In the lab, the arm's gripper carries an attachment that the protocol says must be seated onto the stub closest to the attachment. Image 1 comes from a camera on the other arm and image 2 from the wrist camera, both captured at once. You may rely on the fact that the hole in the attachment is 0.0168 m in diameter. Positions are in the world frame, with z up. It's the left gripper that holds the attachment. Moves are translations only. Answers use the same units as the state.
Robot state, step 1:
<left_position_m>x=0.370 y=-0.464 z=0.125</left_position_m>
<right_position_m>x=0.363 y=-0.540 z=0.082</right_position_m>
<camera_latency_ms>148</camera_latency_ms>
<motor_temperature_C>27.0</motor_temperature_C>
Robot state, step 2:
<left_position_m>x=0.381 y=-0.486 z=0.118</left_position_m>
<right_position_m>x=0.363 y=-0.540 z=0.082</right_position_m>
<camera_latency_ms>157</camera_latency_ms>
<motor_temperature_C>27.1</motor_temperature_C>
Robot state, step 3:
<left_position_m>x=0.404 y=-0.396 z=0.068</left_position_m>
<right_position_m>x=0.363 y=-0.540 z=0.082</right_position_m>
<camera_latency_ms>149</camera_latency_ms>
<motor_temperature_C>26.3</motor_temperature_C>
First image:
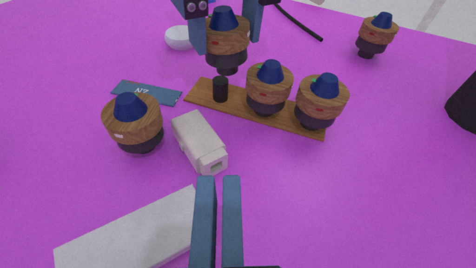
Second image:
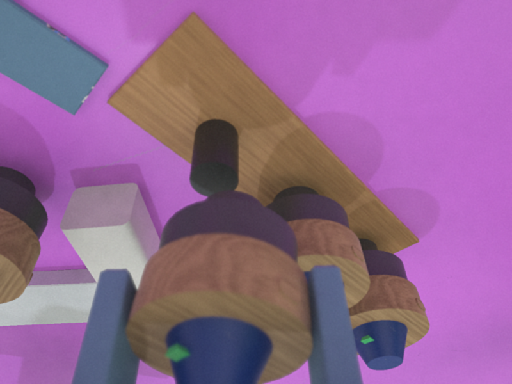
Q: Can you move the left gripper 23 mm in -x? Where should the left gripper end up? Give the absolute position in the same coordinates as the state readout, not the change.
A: x=0.381 y=-0.396 z=0.068

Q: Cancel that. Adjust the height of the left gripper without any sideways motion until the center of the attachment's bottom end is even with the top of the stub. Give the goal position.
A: x=0.404 y=-0.396 z=0.055
